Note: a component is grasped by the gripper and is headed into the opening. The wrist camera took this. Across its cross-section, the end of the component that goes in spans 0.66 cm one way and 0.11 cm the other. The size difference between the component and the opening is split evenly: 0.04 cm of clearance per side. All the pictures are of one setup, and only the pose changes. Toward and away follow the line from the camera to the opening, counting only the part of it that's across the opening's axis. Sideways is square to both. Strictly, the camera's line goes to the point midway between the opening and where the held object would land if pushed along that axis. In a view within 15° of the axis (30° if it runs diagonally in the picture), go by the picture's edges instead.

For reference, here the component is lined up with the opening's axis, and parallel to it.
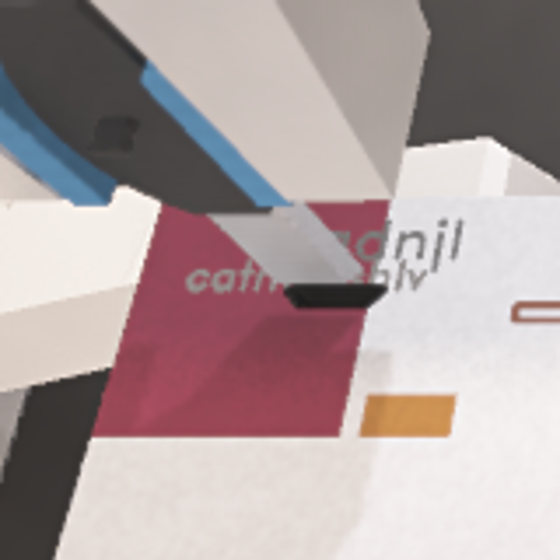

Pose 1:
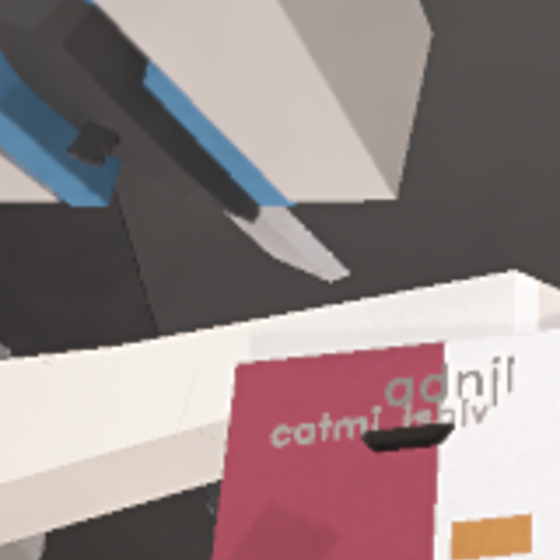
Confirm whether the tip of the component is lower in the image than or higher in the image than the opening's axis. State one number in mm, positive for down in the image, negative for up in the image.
-6
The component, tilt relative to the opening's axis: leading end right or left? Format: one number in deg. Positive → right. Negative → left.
-1
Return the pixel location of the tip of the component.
(306, 262)
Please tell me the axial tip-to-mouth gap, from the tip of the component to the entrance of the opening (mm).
22 mm

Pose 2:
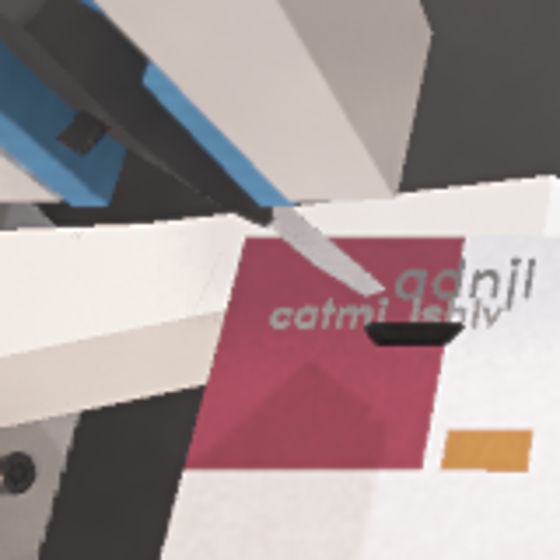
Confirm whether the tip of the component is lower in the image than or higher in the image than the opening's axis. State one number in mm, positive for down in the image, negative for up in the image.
-1
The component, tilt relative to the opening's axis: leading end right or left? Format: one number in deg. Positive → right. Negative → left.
5
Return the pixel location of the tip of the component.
(346, 274)
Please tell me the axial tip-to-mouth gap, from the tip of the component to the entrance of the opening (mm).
9 mm

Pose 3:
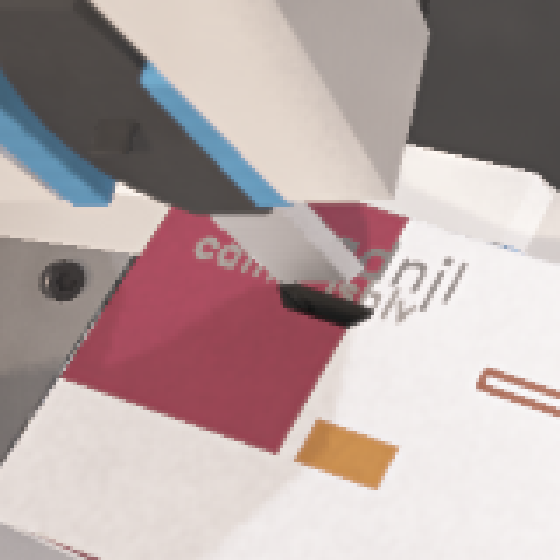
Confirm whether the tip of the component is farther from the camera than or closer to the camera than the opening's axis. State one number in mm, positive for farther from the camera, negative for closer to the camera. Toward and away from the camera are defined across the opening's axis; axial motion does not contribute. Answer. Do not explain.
1
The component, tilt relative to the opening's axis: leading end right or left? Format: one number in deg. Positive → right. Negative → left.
0
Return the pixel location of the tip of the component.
(316, 275)
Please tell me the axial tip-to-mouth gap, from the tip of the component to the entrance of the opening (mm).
2 mm

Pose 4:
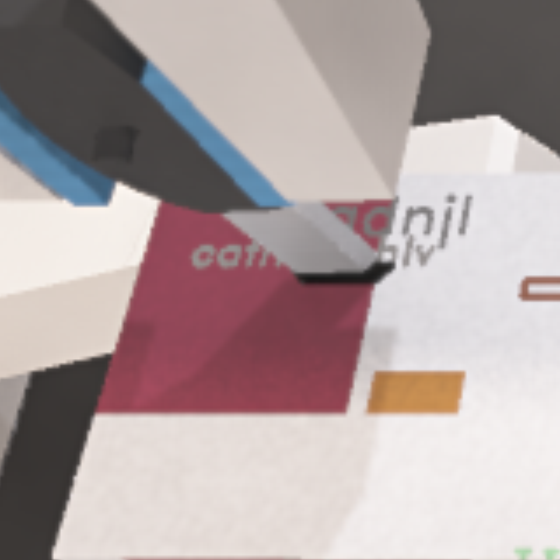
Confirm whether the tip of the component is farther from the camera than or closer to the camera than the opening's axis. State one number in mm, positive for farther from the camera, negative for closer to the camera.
0
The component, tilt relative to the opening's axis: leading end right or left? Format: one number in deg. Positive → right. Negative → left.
4
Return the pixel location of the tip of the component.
(332, 265)
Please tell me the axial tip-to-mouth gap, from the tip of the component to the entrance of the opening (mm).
2 mm

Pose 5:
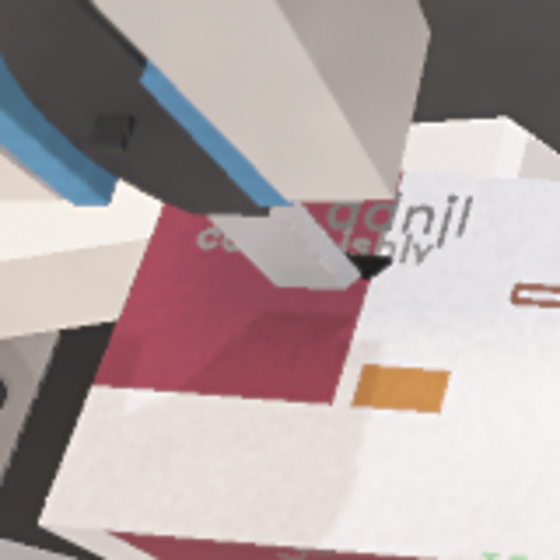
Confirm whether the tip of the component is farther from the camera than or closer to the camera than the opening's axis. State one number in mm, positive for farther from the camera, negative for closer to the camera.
-2
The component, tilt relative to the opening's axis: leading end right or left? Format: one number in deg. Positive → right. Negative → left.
0
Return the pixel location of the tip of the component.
(312, 281)
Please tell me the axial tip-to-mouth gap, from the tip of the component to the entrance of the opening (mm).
3 mm

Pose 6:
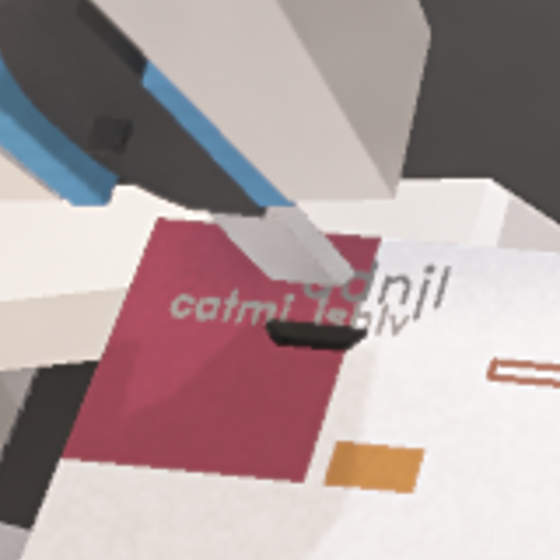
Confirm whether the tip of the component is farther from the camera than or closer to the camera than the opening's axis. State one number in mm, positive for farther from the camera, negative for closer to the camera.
1
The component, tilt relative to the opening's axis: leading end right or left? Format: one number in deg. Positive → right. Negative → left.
0
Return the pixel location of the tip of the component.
(308, 275)
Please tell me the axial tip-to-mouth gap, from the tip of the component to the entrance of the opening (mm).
4 mm
